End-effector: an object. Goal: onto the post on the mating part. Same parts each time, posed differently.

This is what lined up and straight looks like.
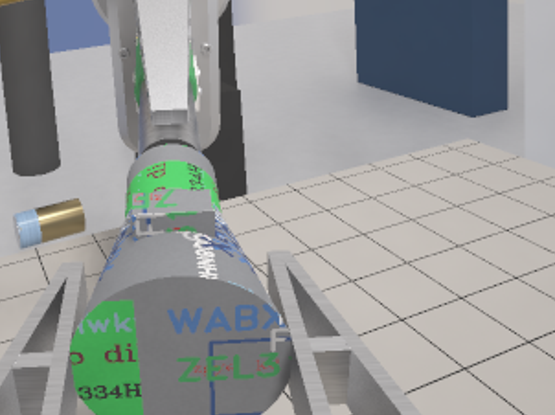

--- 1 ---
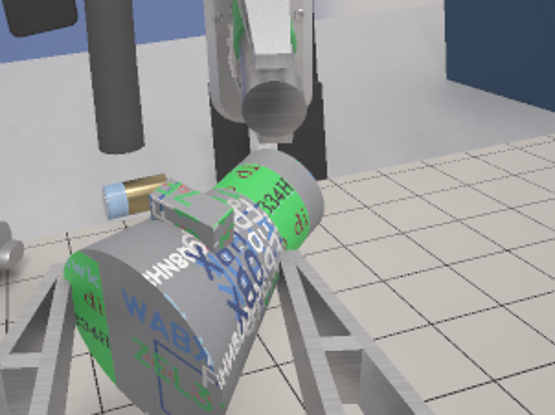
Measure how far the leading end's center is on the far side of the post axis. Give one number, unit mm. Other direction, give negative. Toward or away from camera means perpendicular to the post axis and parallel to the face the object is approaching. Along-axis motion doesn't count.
9.0
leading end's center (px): (282, 189)

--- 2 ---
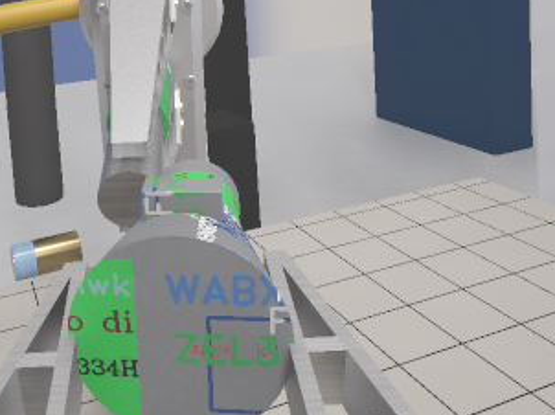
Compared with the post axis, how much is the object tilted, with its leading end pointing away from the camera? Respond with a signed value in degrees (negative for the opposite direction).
8
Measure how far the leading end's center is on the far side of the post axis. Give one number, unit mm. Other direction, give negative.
-2.6
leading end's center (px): (195, 200)

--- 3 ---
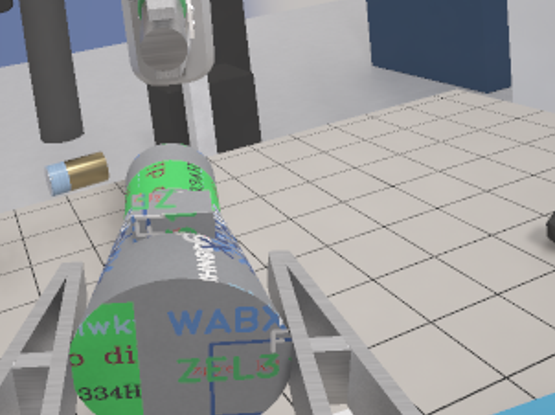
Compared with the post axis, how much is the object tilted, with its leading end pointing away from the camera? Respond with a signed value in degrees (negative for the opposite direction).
-1
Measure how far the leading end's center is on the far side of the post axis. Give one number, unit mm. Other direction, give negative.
3.4
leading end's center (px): (170, 180)

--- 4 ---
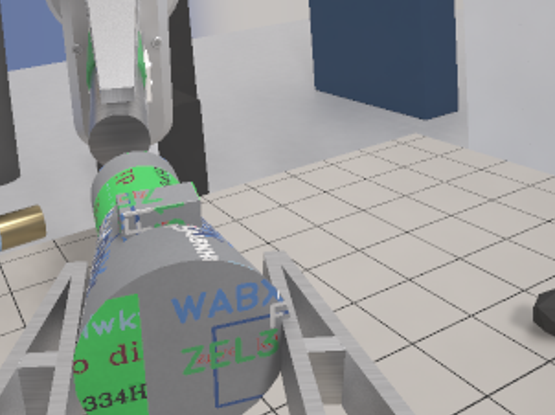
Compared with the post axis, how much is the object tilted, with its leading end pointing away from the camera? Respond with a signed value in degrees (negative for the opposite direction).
2
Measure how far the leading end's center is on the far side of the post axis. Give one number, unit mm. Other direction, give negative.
3.5
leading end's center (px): (134, 190)

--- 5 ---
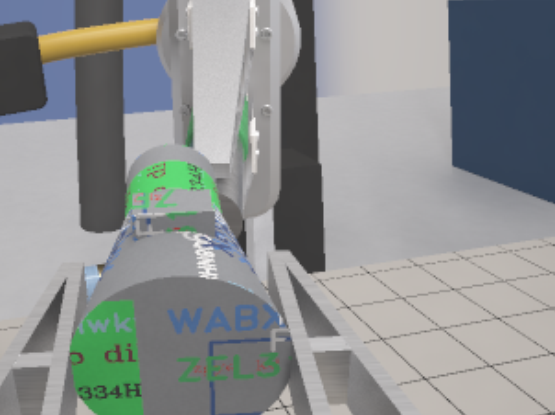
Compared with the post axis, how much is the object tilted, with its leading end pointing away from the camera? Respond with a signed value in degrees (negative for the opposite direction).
-5
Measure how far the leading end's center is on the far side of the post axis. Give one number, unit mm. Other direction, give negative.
-11.8
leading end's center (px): (171, 181)
